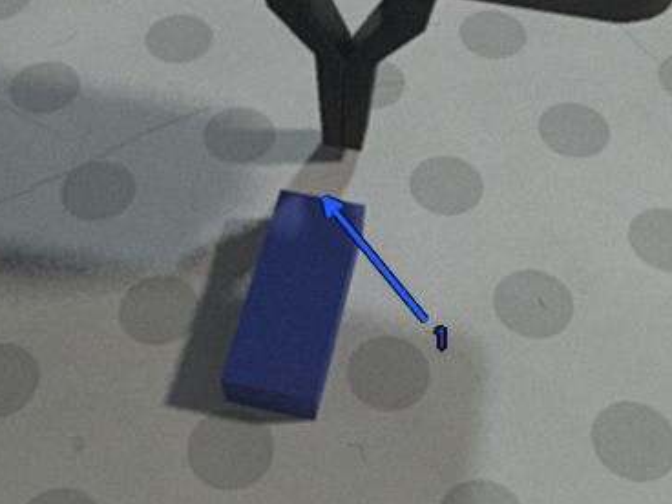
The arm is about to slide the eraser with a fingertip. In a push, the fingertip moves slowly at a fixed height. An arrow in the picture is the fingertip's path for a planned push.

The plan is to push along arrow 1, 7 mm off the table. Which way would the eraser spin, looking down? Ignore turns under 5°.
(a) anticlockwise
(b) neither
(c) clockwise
a
